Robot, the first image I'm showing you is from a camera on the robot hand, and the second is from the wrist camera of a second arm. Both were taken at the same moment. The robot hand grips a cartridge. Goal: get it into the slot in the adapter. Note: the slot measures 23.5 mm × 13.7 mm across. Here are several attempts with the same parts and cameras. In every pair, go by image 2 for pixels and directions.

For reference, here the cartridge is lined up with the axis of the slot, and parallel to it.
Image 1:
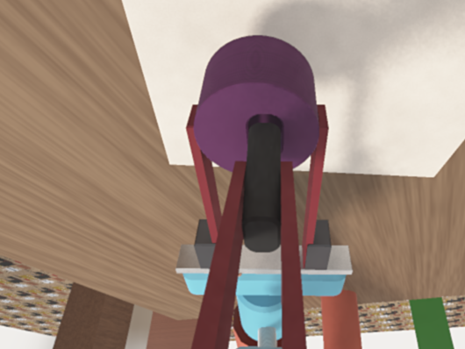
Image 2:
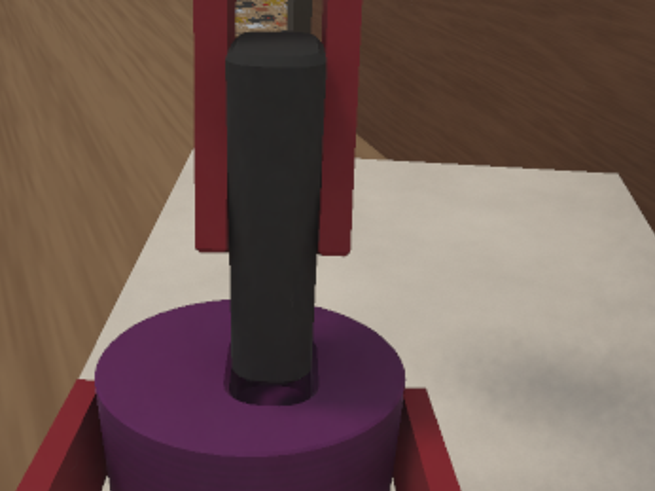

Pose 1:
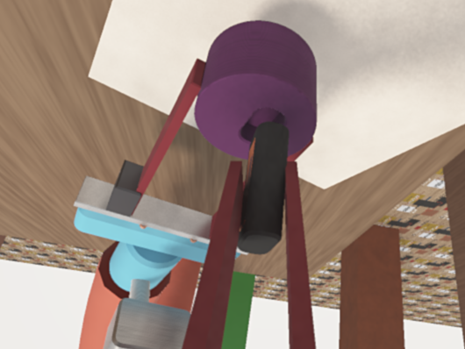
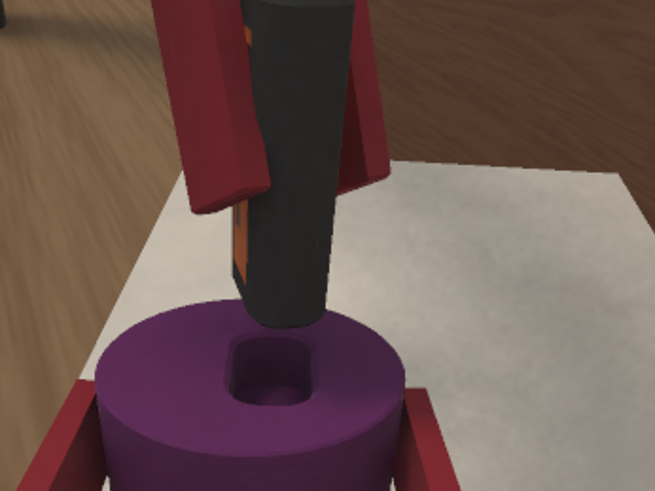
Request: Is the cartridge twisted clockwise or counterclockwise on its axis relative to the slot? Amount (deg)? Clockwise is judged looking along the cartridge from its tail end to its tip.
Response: Counterclockwise, 14.7 degrees

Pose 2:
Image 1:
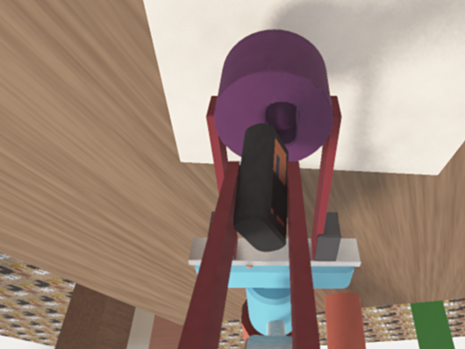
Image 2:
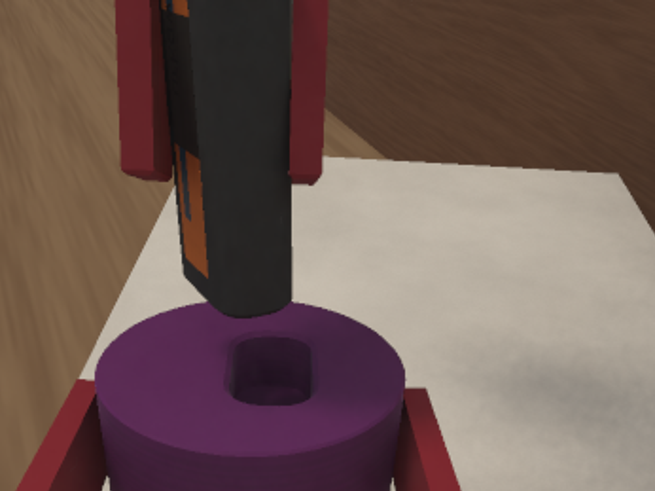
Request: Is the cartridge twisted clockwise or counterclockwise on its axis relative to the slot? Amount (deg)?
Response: Counterclockwise, 26.4 degrees

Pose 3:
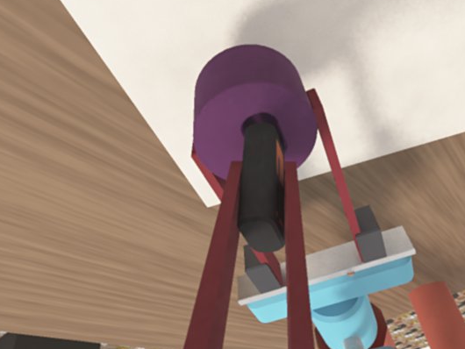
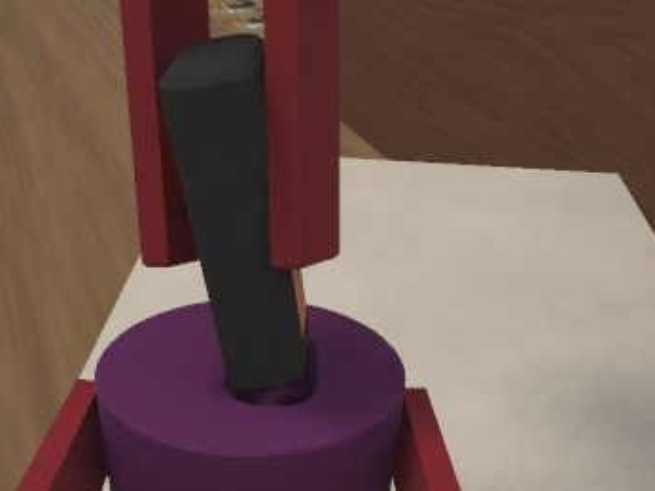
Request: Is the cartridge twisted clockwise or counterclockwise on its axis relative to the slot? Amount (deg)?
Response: Clockwise, 3.7 degrees

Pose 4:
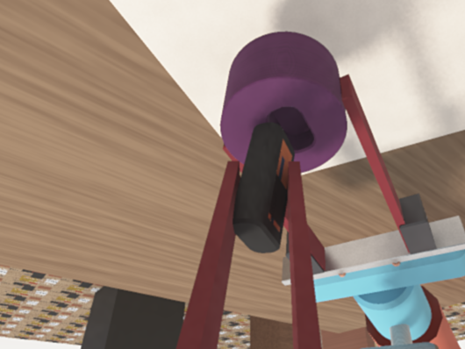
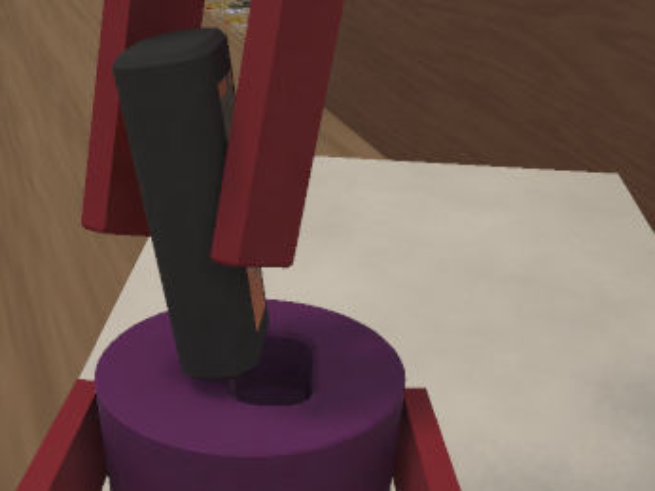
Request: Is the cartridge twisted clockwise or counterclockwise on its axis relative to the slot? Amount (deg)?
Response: Clockwise, 5.5 degrees

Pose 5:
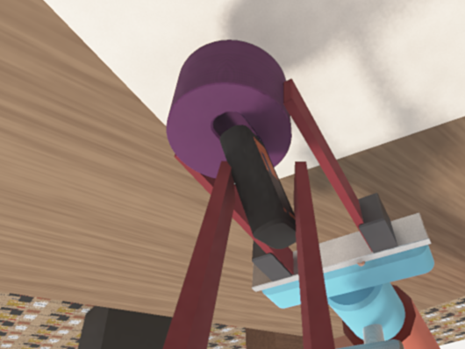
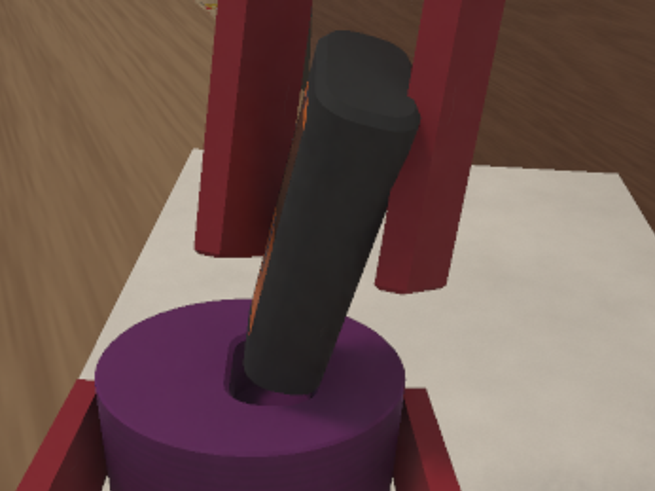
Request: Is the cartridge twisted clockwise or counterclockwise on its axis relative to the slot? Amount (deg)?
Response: Clockwise, 0.3 degrees
